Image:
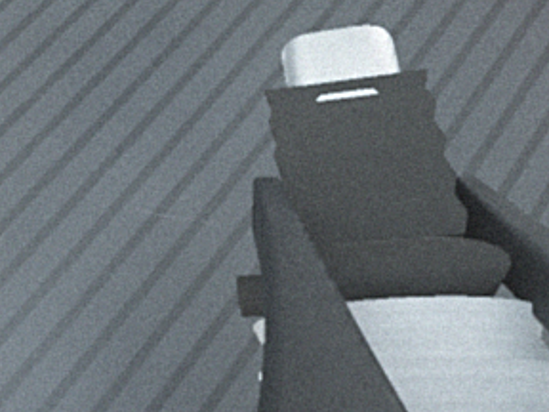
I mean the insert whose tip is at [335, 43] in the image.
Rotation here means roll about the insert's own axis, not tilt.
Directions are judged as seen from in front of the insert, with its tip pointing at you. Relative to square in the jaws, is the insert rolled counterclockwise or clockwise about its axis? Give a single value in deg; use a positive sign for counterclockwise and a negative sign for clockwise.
-18
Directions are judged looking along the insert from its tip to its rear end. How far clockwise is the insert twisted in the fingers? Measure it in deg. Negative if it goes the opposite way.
18
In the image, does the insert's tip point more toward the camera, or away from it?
away
